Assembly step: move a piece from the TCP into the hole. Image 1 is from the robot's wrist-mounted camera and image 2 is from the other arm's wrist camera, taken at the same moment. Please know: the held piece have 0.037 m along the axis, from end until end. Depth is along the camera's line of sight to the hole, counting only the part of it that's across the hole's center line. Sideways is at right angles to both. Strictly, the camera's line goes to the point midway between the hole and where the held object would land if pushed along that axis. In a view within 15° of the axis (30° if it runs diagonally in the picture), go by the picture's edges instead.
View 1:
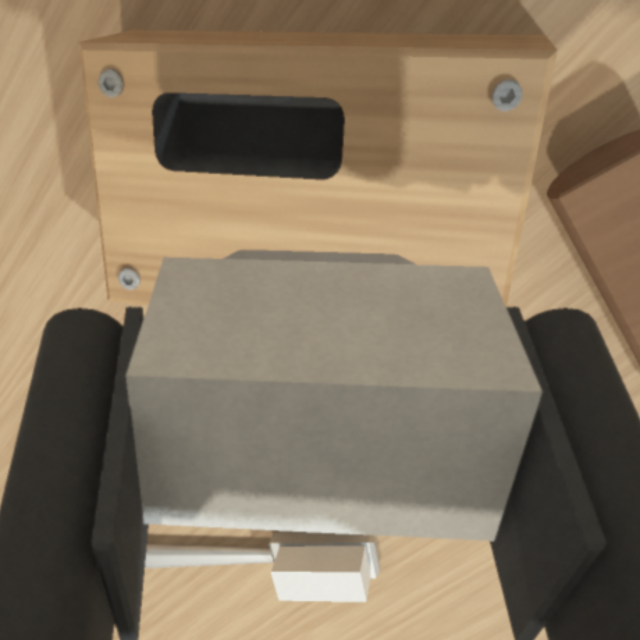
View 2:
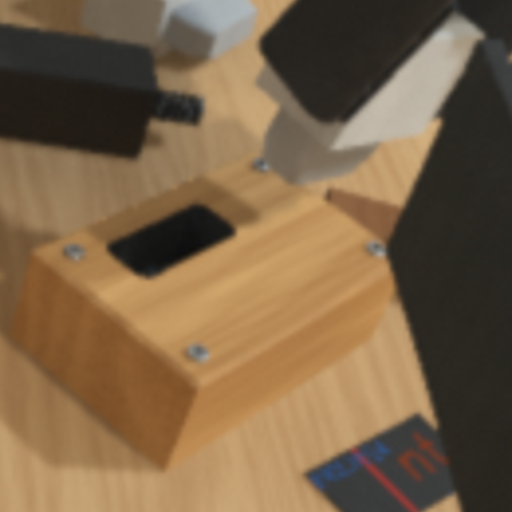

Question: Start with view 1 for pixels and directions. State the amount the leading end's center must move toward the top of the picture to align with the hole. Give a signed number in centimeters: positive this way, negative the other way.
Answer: +1.36
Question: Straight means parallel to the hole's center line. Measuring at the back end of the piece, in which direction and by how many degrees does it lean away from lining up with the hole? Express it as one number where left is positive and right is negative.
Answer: -11°
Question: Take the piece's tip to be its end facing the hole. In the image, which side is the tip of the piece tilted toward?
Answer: Left
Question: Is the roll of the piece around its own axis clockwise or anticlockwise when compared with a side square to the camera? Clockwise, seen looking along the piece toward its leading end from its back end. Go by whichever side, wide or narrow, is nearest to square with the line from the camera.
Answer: Clockwise
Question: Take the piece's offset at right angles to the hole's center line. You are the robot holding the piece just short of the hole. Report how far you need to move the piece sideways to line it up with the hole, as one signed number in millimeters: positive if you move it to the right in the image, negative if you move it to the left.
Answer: -15.7 mm
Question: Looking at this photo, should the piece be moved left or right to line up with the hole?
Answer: It should be moved left.
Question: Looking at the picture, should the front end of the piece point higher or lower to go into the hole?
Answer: lower
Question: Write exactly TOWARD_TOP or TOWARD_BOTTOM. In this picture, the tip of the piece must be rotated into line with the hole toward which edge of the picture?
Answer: TOWARD_BOTTOM
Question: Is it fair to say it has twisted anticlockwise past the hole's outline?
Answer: No
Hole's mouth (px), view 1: (245, 136)
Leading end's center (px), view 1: (316, 281)
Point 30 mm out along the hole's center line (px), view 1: (182, 187)
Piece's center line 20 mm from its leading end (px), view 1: (319, 365)
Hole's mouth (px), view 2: (173, 239)
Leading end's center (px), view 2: (306, 165)
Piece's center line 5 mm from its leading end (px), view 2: (320, 144)
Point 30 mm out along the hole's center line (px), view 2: (215, 111)
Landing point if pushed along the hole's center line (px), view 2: (273, 254)
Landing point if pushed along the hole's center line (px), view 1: (340, 231)
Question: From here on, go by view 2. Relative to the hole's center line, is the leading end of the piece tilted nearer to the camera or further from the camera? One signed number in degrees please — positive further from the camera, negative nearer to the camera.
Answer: -7
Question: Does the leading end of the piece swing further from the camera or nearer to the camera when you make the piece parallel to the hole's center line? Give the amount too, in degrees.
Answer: 7° further
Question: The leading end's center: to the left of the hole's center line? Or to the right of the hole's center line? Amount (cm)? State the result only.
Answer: 1.95 cm right
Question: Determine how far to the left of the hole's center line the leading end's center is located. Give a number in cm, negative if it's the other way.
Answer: -1.95
